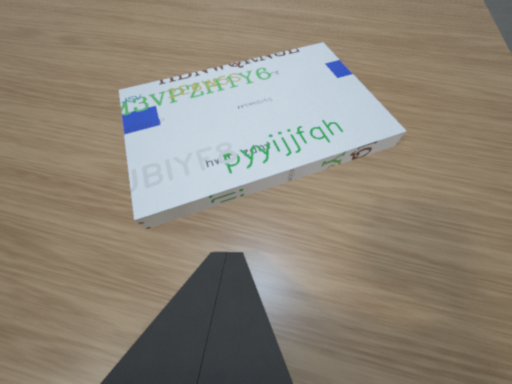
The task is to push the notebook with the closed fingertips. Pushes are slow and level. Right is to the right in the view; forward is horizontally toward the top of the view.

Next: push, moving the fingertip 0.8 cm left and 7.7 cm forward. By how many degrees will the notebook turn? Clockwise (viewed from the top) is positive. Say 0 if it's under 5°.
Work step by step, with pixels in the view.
The push goes from (227, 255) to (222, 120).
In the view, it goes mostly up.
The center of mass is at (252, 117).
The push's line passes left of the center of mass.
Pushing up, left of the center of mass, turns it clockwise.
Answer: 21
